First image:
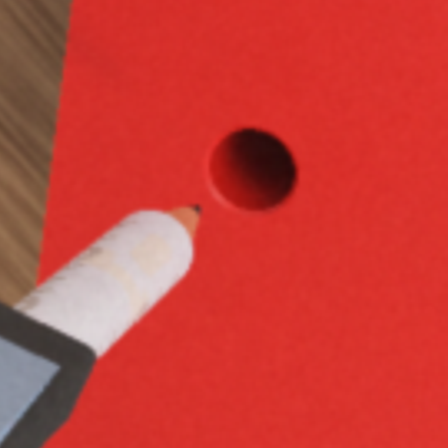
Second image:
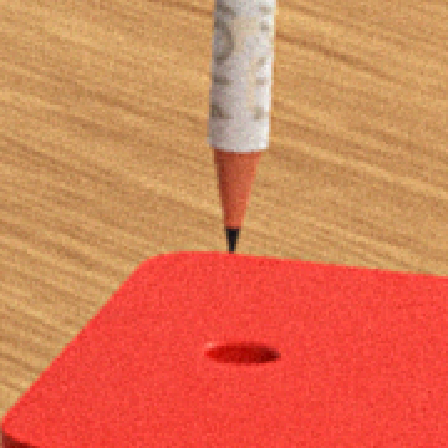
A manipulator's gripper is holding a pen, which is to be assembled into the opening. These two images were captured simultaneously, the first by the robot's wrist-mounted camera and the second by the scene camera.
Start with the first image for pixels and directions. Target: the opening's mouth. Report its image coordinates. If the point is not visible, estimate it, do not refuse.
[251, 171]
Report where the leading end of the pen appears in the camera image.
[198, 208]
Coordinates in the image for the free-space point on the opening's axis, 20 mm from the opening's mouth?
[198, 217]
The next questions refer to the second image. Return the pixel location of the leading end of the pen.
[231, 252]
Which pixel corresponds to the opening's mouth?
[241, 352]
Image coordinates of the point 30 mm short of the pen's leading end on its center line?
[242, 29]
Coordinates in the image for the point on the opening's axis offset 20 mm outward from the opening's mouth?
[249, 206]
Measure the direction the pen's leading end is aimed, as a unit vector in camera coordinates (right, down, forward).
[-0.02, 0.96, 0.28]
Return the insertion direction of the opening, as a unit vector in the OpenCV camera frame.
[-0.03, 0.96, 0.27]
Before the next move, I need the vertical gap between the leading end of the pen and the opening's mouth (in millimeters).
13.8 mm
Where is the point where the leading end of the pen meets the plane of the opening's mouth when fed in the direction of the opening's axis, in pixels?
[226, 353]
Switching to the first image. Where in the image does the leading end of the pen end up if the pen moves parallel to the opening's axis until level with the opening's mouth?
[234, 177]
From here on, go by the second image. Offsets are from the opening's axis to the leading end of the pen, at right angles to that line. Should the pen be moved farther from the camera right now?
Yes
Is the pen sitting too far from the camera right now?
No
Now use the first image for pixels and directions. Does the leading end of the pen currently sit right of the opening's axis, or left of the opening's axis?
Left
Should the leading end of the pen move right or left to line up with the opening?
Right
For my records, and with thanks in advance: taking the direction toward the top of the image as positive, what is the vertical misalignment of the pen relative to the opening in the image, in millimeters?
-0.7 mm
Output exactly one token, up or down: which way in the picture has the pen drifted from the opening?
down
